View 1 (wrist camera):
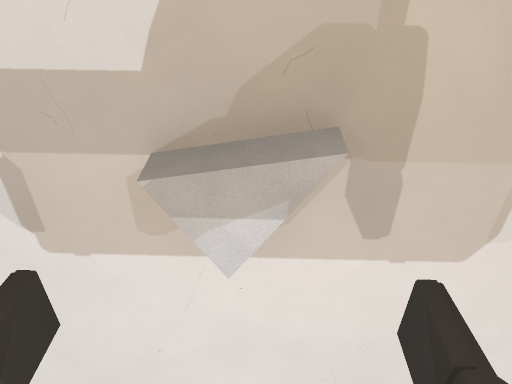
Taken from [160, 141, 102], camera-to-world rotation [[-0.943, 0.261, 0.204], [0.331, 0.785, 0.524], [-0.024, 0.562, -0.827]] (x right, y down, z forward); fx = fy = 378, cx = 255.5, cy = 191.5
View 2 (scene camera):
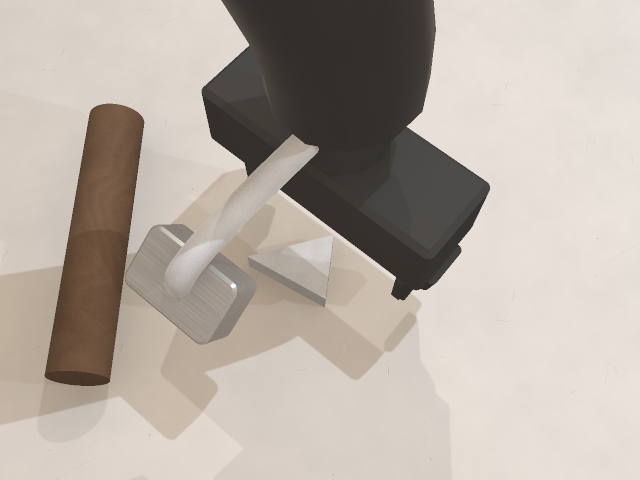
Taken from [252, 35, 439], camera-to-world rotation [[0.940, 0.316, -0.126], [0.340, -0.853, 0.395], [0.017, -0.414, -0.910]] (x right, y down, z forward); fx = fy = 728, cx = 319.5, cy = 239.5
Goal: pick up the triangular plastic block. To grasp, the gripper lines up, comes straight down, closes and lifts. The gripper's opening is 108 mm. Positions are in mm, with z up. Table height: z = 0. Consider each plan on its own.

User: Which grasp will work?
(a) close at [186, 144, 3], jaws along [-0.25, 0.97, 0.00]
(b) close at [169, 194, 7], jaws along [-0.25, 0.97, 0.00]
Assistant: (b)

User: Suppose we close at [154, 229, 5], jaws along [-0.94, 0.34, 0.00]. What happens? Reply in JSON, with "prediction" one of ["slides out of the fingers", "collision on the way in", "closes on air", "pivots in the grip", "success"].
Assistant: {"prediction": "collision on the way in"}

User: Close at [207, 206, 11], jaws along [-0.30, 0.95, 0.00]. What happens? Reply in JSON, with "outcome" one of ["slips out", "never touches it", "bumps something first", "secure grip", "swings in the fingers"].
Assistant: {"outcome": "secure grip"}

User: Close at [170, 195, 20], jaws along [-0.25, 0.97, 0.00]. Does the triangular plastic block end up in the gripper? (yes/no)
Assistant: no

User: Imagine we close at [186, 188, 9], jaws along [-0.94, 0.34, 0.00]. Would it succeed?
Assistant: Yes.
